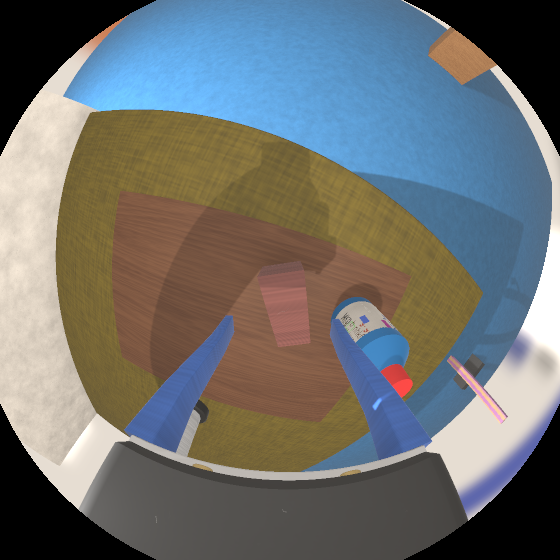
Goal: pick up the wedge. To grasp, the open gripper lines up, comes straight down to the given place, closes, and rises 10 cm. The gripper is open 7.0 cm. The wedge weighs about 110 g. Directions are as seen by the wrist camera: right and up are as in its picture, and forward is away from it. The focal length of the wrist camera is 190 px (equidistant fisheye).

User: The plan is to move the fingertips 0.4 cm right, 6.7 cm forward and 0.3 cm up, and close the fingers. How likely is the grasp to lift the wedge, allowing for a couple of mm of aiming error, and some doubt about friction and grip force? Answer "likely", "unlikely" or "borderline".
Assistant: unlikely
